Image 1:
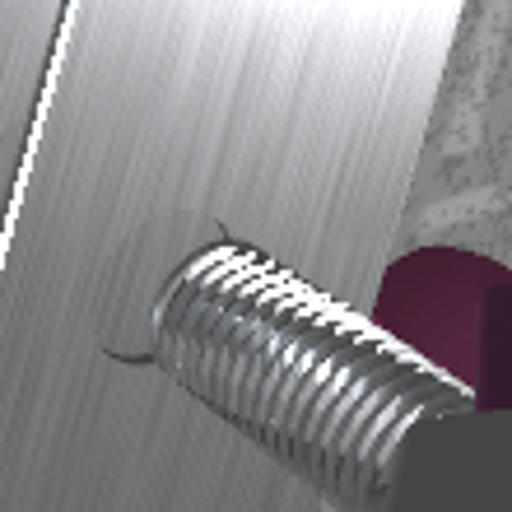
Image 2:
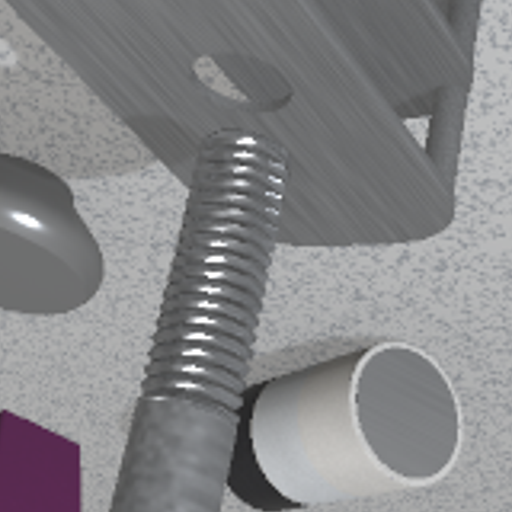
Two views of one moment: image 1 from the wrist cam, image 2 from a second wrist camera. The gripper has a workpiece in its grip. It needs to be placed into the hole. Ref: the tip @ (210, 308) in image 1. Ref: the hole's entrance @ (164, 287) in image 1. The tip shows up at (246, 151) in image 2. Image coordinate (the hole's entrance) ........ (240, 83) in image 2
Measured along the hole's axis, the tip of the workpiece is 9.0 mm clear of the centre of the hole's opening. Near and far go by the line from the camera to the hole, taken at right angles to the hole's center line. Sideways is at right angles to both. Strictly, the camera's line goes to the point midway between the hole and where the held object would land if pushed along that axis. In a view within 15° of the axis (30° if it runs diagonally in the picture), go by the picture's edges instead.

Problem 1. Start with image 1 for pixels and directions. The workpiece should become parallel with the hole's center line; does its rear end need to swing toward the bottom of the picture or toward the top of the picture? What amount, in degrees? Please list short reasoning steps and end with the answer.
Tip at (210, 308)
20 mm back along its center line: (359, 417)
If it were straight, that would be at (351, 432)
The difference has a component of 16.3 px toward the top of the picture
At about 14.66 px/mm, that's 16.3 / 14.66 = 1.1 mm
Its rear end leans asin(1.1 / 20) = 3° that way, so its tip points toward the bottom of the picture
=> Down, 3 degrees
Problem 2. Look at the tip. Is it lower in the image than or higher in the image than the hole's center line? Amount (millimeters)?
Higher, 1.1 mm
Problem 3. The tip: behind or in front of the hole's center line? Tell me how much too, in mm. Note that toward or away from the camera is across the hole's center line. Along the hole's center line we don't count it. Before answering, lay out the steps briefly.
Image 1: tip at (210, 308), hole at (164, 287)
Image 2: tip at (246, 151), hole at (240, 83)
Let g be the gap along the axis, d the offset away from image 1's camera, and s the offset downward in image 1
s ≈ -1.1 mm
In image 1 it looks 3.8 mm out along the axis: 0.66 g + 0.75 d = 3.8
In image 2 it looks 2.9 mm across the axis (right is positive): -1.0 d - 0.09 s = 2.9
Solving: g = 8.9 mm, d = -2.8 mm
=> In front, 2.8 mm
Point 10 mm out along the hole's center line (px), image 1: (227, 343)
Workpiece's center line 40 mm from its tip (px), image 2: (174, 469)
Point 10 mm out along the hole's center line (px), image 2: (223, 148)
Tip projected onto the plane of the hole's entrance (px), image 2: (261, 92)
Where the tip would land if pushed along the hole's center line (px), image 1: (154, 259)
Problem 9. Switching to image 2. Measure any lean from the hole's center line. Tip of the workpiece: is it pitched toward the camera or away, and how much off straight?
Toward, 3°
